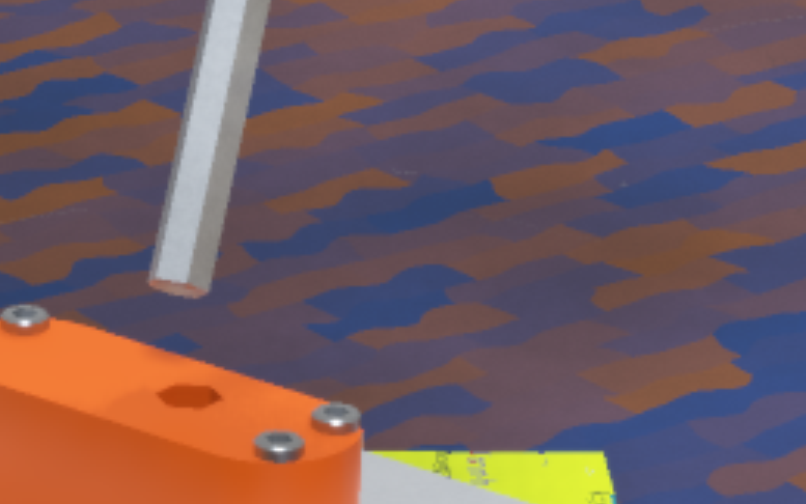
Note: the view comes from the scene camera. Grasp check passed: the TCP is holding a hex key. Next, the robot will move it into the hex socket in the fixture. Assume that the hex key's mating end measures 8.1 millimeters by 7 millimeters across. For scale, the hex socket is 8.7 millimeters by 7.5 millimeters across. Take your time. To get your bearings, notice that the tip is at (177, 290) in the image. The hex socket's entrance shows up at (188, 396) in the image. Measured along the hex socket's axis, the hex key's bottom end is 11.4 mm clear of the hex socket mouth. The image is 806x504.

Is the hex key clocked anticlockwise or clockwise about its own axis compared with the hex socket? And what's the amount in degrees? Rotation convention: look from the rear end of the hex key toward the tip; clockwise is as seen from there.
10° clockwise

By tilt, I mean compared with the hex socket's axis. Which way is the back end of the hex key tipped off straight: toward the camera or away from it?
The back end is tipped away from the camera.

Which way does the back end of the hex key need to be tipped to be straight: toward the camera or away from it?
The back end needs to be tipped toward the camera.

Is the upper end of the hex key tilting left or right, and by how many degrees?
Right, 11 degrees

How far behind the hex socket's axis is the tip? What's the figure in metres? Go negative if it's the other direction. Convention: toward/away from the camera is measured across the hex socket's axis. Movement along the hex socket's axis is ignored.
+0.0068

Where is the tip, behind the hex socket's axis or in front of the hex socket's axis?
behind
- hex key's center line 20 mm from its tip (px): (210, 136)
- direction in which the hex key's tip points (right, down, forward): [-0.20, 0.97, -0.10]
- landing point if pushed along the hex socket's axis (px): (175, 375)
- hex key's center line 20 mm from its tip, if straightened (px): (180, 139)
